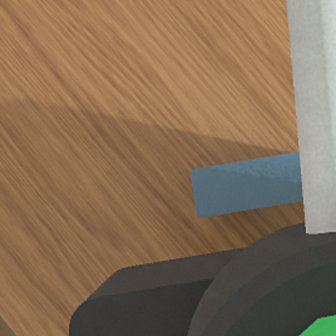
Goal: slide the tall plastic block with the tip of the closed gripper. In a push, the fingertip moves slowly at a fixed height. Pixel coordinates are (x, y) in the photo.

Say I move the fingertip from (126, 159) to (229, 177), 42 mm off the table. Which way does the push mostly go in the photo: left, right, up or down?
right

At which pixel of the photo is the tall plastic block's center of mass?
(253, 181)

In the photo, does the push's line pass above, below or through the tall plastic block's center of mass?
Through it

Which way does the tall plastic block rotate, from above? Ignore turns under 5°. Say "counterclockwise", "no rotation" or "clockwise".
no rotation
